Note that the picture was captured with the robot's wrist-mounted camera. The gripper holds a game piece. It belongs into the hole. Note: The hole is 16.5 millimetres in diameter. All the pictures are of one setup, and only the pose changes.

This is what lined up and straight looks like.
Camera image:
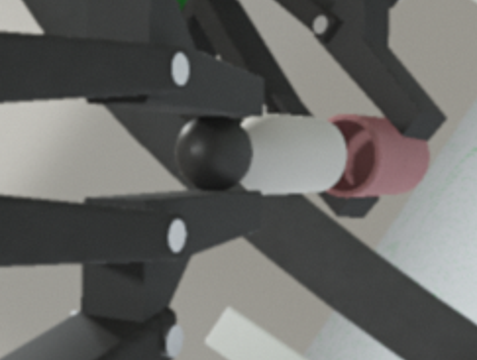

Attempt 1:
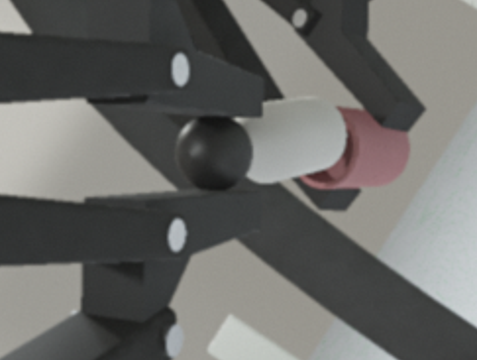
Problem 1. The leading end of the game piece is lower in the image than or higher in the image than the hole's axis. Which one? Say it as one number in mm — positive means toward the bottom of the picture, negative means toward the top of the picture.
-3

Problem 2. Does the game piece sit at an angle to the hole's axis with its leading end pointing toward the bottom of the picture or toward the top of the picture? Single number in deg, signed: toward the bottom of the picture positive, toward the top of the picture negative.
-8
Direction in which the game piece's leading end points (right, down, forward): [0.66, -0.12, 0.74]

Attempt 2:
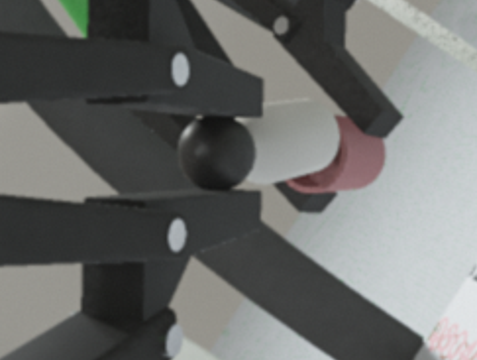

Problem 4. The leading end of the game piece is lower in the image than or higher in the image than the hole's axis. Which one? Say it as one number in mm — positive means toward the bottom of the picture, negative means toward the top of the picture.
-4

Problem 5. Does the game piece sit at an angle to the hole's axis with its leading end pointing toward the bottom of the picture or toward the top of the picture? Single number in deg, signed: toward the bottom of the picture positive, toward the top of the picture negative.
-7
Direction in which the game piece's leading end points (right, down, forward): [0.60, -0.11, 0.79]

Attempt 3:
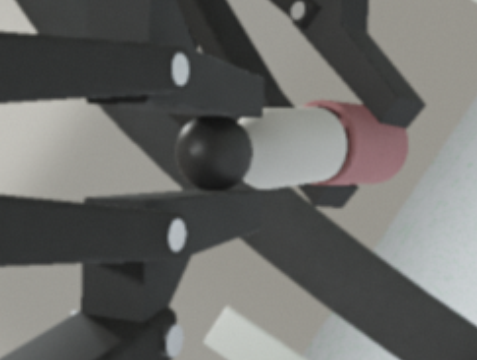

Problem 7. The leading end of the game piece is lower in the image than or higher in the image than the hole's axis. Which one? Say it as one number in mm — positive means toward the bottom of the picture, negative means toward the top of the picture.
0

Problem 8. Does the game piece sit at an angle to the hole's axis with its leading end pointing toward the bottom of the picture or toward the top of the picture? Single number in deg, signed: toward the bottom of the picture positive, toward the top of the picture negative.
-4
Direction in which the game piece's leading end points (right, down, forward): [0.67, -0.04, 0.74]

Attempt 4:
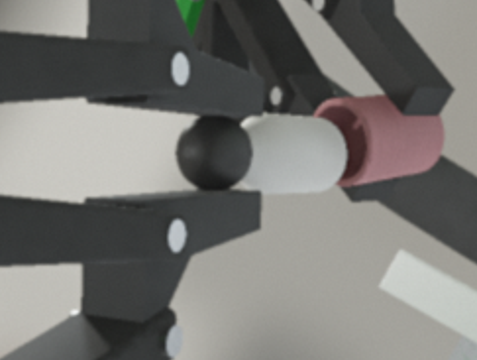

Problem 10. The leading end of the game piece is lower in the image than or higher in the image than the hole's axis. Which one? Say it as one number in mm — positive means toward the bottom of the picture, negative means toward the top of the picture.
2

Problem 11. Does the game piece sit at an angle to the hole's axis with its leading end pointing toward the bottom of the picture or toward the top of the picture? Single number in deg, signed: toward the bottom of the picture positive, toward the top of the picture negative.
6
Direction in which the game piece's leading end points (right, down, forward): [0.67, 0.02, 0.75]

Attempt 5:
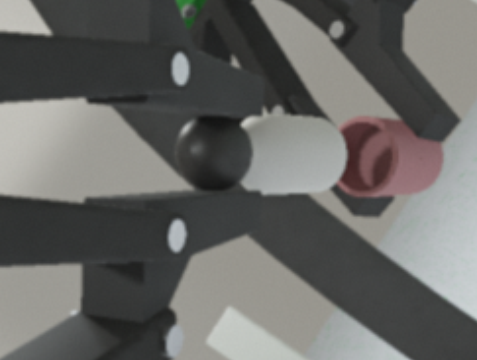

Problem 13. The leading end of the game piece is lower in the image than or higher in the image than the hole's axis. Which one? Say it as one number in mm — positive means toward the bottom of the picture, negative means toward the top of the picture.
0

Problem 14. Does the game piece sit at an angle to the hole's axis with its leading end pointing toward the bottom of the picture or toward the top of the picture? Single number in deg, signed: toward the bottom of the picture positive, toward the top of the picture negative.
0
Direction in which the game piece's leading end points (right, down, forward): [0.67, 0.02, 0.75]

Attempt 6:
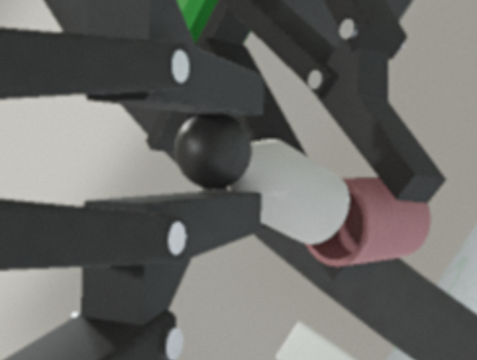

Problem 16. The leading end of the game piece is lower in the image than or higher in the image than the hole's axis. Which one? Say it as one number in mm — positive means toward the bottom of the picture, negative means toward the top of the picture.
-3

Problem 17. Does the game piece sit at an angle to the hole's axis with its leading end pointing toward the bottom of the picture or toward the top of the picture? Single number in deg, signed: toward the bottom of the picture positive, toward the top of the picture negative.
21
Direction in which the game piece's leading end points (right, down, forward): [0.68, 0.38, 0.63]

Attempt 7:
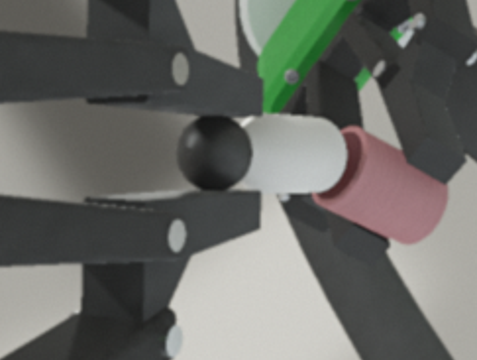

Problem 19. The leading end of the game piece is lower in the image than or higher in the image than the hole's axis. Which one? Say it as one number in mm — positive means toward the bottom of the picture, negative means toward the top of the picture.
0

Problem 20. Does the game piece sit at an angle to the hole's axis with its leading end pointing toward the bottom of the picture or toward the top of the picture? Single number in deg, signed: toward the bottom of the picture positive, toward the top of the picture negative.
-14
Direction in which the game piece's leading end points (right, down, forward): [0.67, 0.02, 0.75]
